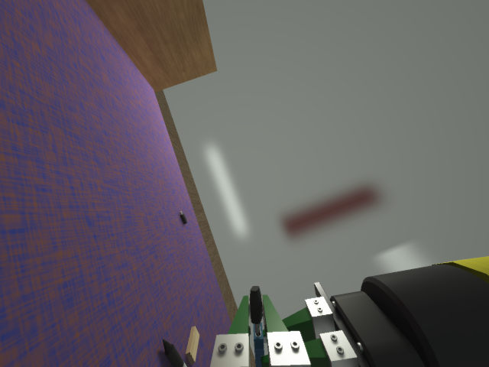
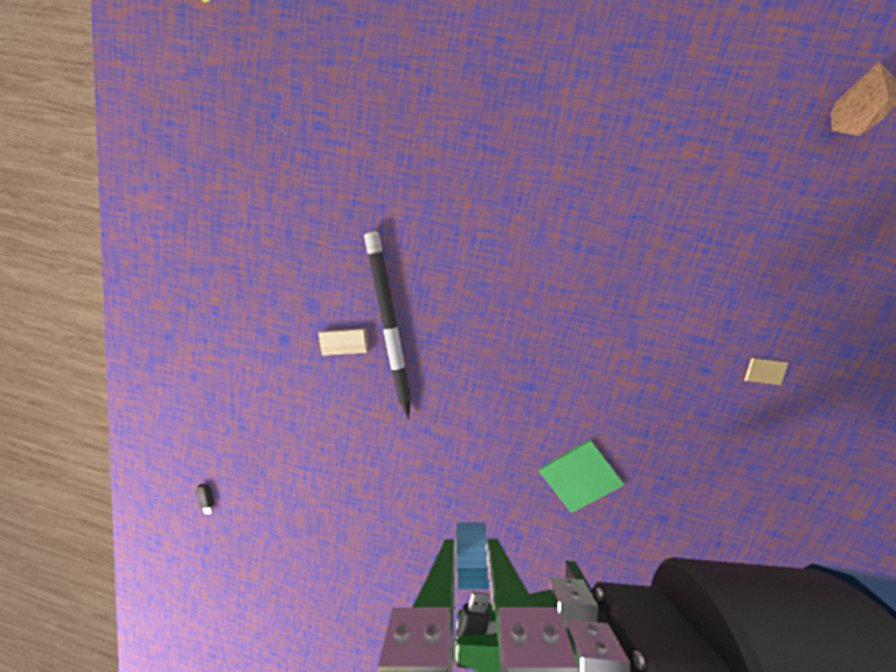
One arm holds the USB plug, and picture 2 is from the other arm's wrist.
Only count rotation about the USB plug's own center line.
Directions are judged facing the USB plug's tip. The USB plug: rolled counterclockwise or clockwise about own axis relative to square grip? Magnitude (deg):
counterclockwise, 15°
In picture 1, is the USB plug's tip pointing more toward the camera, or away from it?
away
